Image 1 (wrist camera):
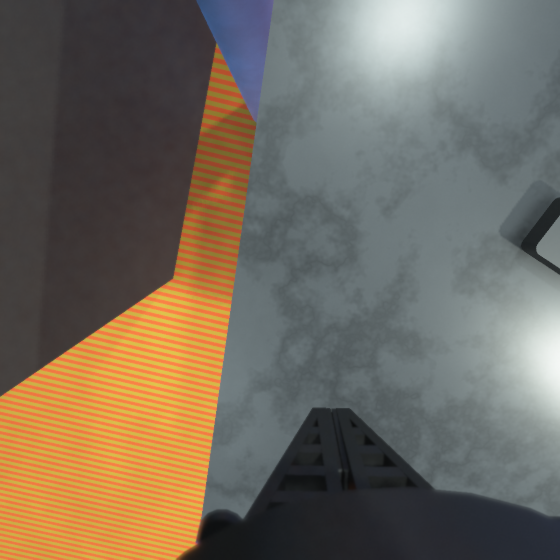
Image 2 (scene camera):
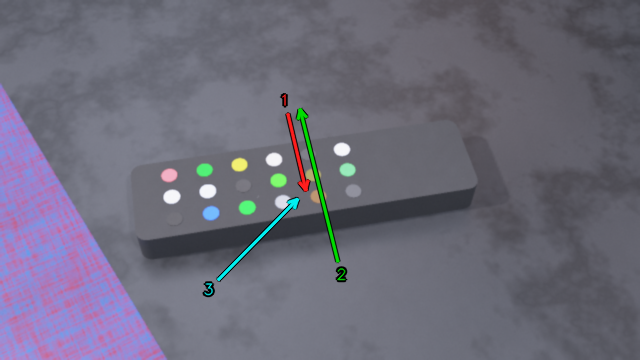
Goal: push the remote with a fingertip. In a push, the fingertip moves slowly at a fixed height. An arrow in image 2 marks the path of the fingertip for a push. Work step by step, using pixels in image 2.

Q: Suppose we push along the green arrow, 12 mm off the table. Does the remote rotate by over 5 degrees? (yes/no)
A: Center of mass: (304, 187)
Path: (337, 261) to (300, 109)
Looking along the push, its line passes 6 mm right of the center of mass.
Pushing on the right turns it counterclockwise.
Answer: yes
